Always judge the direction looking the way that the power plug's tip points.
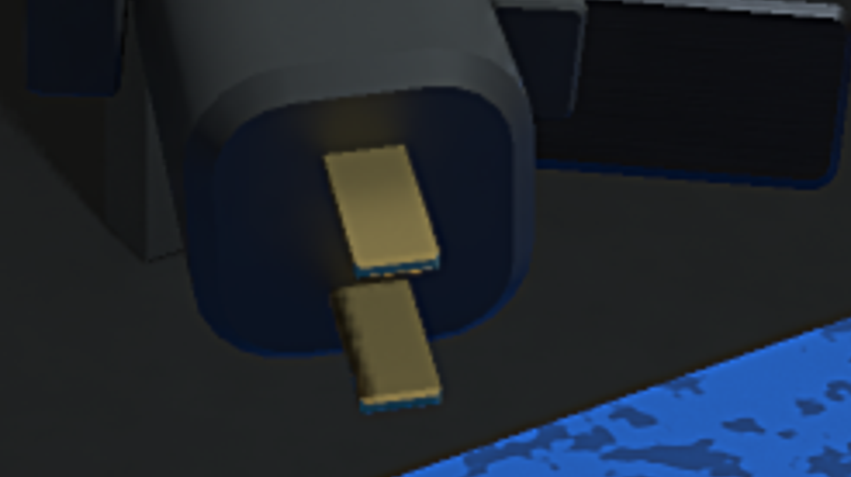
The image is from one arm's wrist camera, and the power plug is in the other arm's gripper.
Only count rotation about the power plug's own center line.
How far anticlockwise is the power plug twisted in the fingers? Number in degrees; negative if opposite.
-6
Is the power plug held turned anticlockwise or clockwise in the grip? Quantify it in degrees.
6° clockwise
